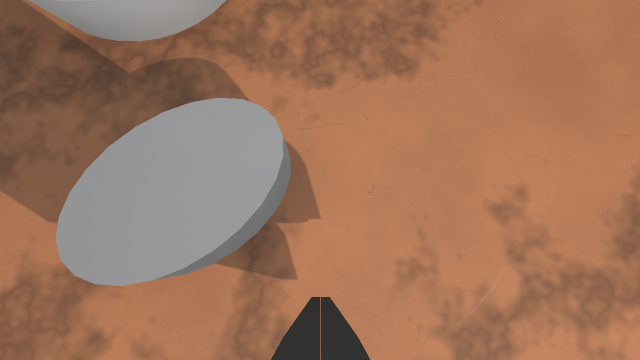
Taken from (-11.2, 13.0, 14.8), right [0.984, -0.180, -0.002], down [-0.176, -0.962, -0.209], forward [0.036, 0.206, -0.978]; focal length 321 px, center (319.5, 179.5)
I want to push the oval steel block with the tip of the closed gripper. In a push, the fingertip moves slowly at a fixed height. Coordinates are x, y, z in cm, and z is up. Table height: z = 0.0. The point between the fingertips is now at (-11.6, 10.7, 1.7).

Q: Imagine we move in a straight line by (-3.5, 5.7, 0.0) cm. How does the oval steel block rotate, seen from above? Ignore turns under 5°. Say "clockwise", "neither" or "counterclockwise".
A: counterclockwise

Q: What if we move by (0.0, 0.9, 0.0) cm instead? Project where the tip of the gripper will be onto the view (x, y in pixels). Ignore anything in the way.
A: (316, 286)
